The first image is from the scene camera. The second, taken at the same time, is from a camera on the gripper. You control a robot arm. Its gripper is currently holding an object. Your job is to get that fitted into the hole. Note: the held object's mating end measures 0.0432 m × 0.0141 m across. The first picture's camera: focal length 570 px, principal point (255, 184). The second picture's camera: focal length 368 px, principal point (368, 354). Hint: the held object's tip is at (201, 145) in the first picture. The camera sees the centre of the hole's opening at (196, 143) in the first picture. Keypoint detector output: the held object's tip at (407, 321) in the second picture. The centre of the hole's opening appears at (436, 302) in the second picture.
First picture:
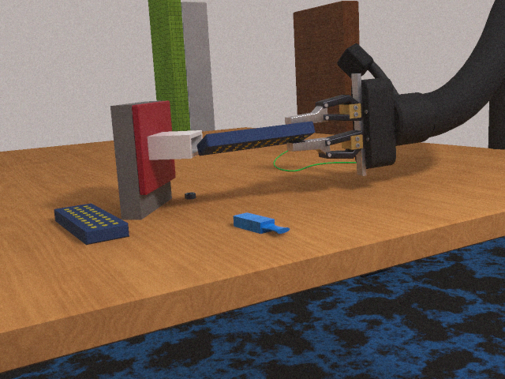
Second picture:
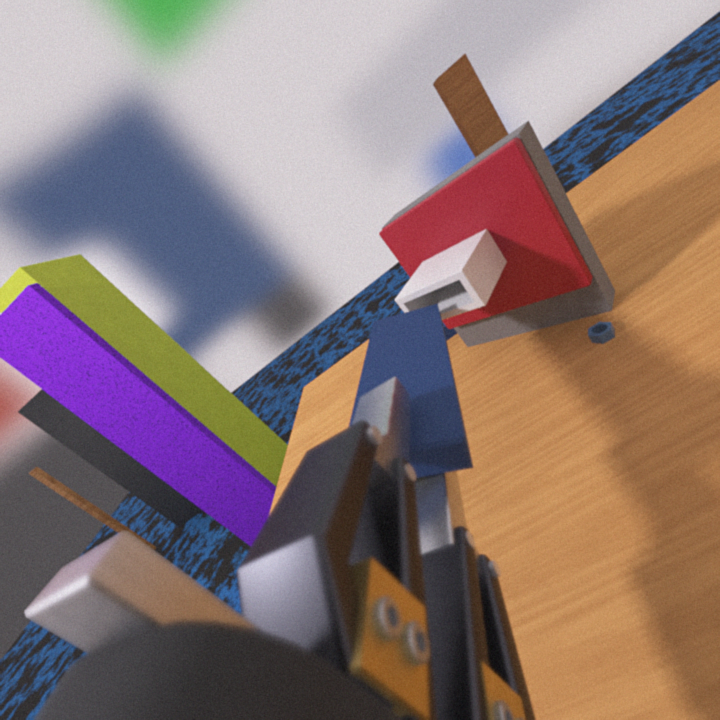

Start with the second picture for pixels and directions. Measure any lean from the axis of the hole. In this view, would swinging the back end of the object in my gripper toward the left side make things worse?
No
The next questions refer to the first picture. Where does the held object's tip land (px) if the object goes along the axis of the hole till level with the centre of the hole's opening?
(192, 145)
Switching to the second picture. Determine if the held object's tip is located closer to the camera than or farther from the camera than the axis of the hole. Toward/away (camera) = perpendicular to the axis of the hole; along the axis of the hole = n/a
Farther
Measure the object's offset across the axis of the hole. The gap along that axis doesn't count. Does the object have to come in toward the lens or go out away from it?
in
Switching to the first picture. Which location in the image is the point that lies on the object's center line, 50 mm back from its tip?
(243, 140)
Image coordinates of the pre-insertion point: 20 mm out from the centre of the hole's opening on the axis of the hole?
(213, 143)
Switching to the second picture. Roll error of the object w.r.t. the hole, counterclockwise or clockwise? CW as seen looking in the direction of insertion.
Clockwise
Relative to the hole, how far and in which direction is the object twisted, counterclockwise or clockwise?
It's twisted 18.9° clockwise.
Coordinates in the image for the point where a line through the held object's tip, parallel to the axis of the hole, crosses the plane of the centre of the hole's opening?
(414, 311)
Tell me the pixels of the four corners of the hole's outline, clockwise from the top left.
(403, 303), (459, 279), (474, 302), (417, 322)
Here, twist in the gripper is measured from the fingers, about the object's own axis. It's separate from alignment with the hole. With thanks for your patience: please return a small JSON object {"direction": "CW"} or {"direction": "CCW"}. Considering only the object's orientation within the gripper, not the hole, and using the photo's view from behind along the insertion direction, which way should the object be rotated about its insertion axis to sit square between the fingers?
{"direction": "CCW"}
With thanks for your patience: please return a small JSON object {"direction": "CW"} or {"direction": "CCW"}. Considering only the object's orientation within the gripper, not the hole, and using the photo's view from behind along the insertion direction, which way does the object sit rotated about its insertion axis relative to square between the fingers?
{"direction": "CW"}
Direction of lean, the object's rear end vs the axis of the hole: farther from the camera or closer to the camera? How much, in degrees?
Closer, 28.7°
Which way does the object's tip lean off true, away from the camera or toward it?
Away
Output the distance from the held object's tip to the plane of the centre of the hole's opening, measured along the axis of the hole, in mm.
10.9 mm
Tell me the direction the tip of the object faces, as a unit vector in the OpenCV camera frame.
[0.10, -0.45, 0.89]
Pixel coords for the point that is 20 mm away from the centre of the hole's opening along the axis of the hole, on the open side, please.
(424, 322)
